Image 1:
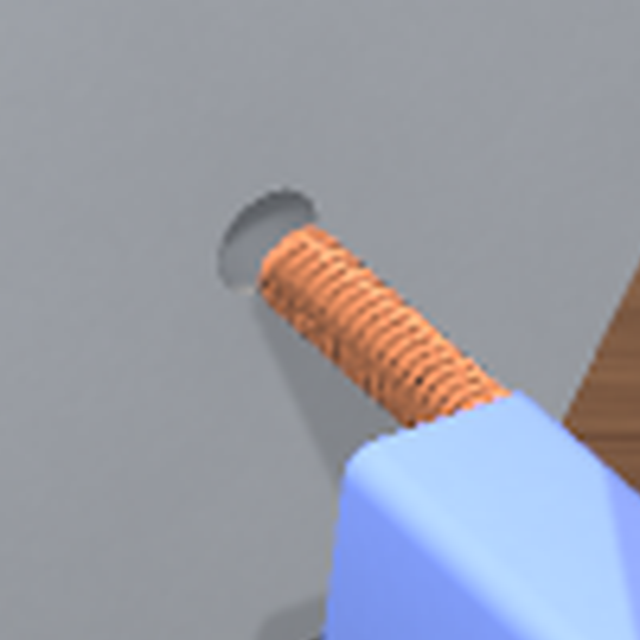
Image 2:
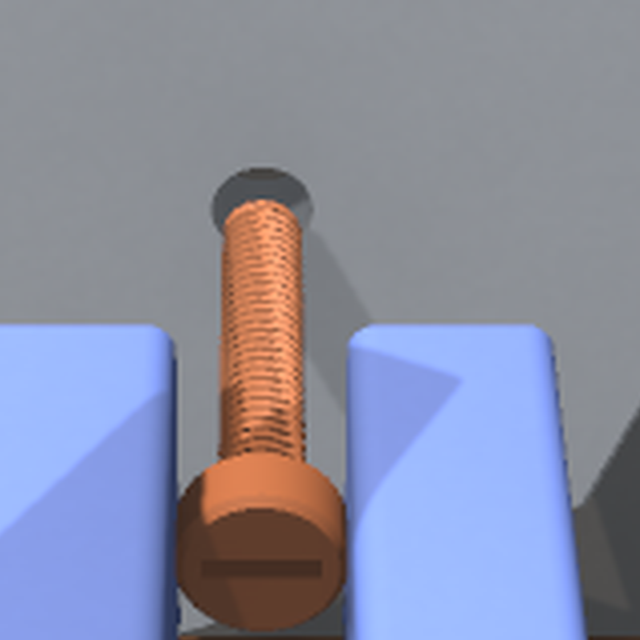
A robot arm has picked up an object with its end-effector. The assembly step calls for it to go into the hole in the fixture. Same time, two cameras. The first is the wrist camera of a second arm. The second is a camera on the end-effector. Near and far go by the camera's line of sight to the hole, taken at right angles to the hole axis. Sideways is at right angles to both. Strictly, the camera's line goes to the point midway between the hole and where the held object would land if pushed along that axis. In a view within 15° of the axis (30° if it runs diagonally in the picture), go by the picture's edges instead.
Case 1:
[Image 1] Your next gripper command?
It's lined up and straight, so push it straight in.
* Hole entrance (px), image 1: (267, 241)
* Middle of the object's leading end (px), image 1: (294, 265)
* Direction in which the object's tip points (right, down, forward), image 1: [-0.51, -0.46, 0.72]
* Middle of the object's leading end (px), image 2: (262, 231)
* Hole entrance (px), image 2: (262, 210)
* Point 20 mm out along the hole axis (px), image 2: (262, 448)
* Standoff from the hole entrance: 2.0 mm
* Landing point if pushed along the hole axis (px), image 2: (262, 209)
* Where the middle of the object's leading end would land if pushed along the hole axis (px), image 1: (267, 241)
